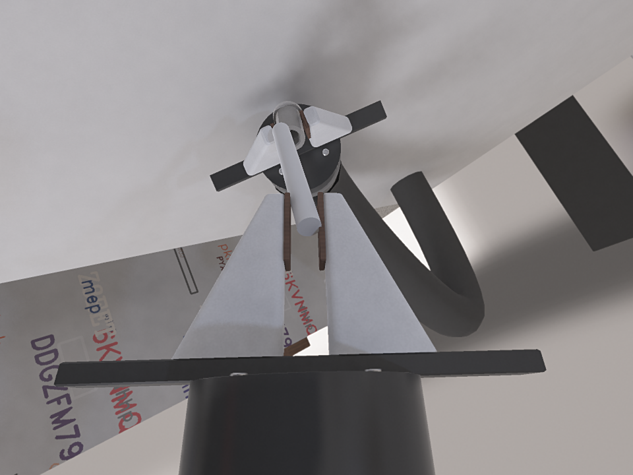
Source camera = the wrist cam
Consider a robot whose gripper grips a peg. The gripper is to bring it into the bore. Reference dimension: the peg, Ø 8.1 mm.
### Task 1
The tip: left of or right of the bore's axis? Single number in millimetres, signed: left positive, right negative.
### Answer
5

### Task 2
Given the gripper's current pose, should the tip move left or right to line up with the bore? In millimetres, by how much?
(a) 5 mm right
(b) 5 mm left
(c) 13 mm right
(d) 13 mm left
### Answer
a

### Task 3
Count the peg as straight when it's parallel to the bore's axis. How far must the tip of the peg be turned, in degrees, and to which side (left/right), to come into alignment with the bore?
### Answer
5 degrees, right

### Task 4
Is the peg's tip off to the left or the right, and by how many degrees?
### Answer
The left, 5°

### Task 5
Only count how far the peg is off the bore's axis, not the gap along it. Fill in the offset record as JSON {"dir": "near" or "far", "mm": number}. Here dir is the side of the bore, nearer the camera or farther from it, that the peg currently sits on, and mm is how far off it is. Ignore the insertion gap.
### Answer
{"dir": "near", "mm": 11}
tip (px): (280, 130)
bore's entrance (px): (291, 138)
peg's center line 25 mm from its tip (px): (288, 157)
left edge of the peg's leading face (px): (272, 132)
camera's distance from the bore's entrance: 18.1 cm
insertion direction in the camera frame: [-0.13, -0.69, 0.71]
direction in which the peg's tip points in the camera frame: [-0.21, -0.68, 0.71]
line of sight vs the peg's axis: 27°
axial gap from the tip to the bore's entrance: 11 mm
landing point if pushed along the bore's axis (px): (279, 120)
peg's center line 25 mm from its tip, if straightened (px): (284, 158)
